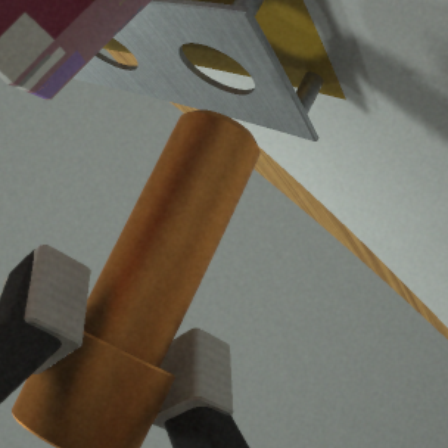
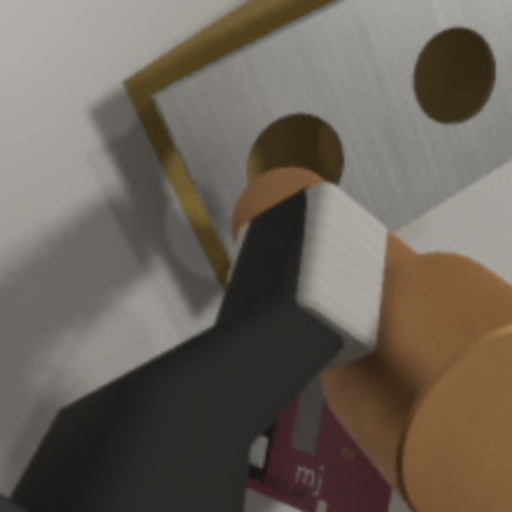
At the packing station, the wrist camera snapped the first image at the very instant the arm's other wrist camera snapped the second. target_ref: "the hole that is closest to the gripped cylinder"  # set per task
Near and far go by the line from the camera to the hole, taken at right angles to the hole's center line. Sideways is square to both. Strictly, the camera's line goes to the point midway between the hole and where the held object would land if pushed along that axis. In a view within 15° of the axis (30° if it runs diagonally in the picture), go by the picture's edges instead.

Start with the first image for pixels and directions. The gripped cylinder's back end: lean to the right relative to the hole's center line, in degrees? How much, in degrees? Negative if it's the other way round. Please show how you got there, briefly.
Tip at (222, 129)
50 mm back along its center line: (115, 349)
If it were straight, that would be at (102, 341)
The difference has a component of 14.2 px to the right
At about 5.09 px/mm, that's 14.2 / 5.09 = 2.8 mm
Its back end leans asin(2.8 / 50) = 3° that way, so its tip points to the left
Answer: 3

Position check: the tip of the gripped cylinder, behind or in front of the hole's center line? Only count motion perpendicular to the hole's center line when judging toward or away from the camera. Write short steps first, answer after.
The first image: tip at (222, 129), hole at (216, 69)
The second image: tip at (281, 217), hole at (296, 165)
Let g be the gap along the axis, d the offset away from the first image's camera, and s the offset to the right in the first image
s ≈ 7.6 mm
In the first image it looks 10.2 mm out along the axis: 0.92 g + 0.4 d - 0.01 s = 10.2
In the second image it looks 8.6 mm across the axis (down is positive): -0.96 d + 0.29 s = 8.6
Solving: g = 14.1 mm, d = -6.7 mm
Answer: in front

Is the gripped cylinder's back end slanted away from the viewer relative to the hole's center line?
no
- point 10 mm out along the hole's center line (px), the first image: (195, 105)
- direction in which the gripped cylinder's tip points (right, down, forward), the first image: [0.44, -0.89, 0.13]
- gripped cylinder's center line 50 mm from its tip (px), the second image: (420, 351)
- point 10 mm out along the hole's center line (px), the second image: (320, 179)
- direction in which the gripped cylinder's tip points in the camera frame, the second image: [-0.46, -0.32, 0.83]
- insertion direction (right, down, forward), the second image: [-0.52, -0.26, 0.81]
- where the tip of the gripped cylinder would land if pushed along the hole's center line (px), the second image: (249, 195)
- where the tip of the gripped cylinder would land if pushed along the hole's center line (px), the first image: (252, 76)

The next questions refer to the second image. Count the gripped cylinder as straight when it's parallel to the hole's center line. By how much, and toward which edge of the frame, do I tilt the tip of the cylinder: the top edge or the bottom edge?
4° toward the bottom edge

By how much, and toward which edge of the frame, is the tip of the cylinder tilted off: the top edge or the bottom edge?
4° toward the top edge
